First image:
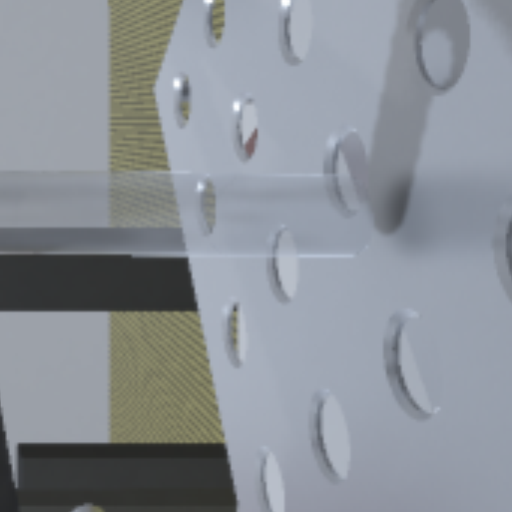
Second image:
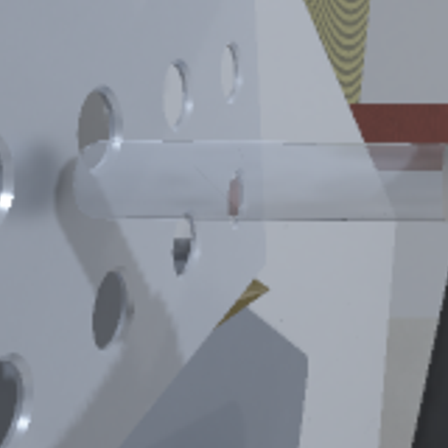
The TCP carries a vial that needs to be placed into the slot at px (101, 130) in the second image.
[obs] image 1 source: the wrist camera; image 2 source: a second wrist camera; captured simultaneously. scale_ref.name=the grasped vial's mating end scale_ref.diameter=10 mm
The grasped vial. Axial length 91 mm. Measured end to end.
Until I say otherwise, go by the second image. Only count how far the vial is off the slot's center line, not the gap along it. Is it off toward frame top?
No

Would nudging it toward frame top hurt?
No

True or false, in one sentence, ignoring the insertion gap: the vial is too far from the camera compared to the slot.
False, it is not too far from the camera.

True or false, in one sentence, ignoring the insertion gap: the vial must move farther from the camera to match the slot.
True, it must move farther from the camera.
